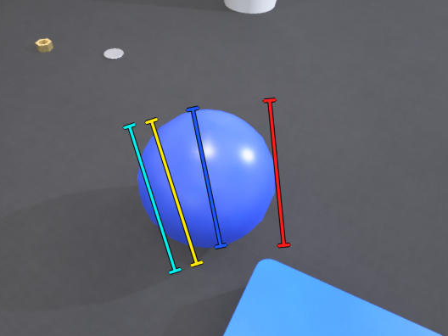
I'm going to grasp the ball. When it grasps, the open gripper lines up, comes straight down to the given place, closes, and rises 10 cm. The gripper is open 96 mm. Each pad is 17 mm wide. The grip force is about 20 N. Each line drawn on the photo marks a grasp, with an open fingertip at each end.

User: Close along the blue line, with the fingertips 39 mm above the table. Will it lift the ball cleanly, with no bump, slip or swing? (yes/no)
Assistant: yes
